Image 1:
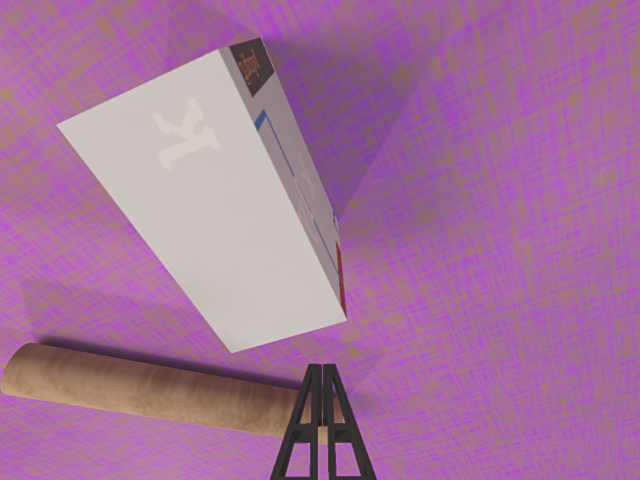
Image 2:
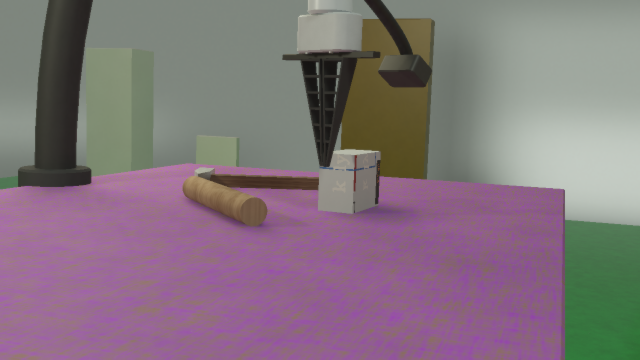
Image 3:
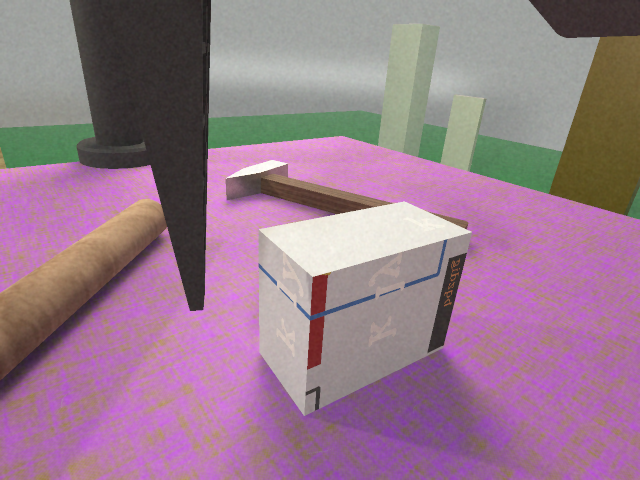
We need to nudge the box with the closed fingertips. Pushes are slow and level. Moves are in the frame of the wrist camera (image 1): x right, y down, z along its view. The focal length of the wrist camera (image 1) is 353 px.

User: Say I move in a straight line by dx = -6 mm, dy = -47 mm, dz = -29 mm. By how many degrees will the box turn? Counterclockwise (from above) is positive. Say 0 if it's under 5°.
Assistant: 11

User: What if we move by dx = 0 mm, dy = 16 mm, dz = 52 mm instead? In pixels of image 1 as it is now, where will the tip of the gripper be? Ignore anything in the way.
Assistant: (321, 362)

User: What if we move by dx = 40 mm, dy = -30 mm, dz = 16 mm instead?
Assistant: (413, 286)
